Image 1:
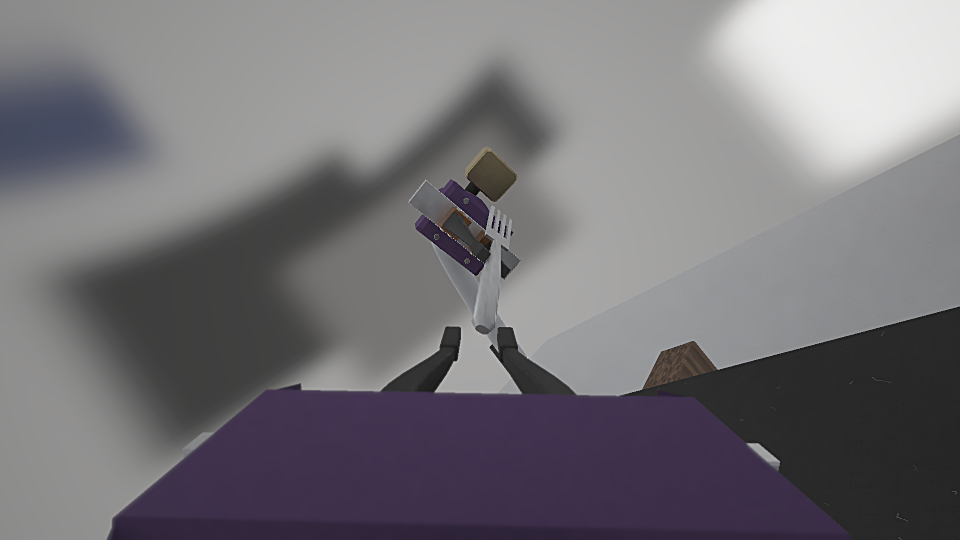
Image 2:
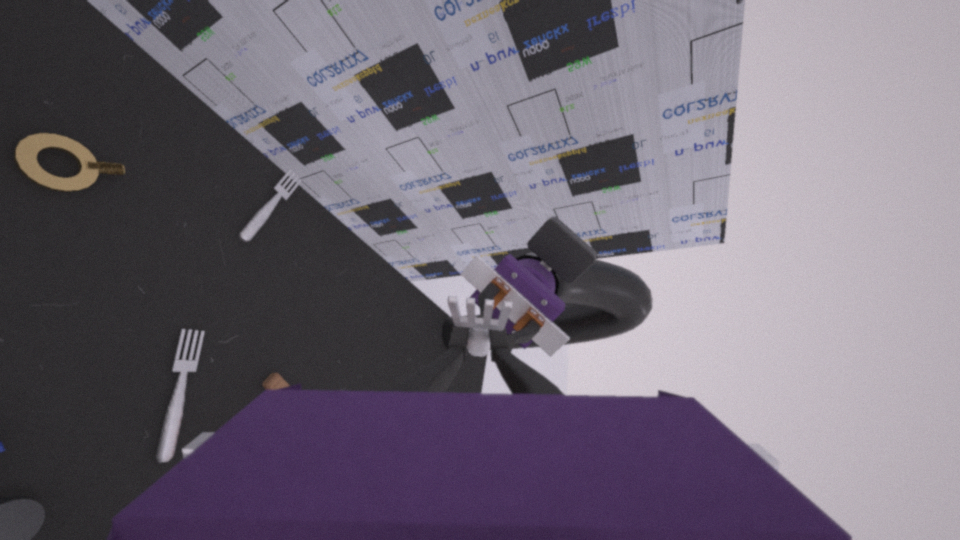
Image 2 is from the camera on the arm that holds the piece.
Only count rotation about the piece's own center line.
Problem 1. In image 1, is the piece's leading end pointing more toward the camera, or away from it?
Toward

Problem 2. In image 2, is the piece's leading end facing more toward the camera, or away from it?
Away

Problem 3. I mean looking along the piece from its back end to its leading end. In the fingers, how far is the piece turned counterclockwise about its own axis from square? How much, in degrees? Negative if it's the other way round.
-5

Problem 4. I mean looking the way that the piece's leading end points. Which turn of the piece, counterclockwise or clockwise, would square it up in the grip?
Counterclockwise
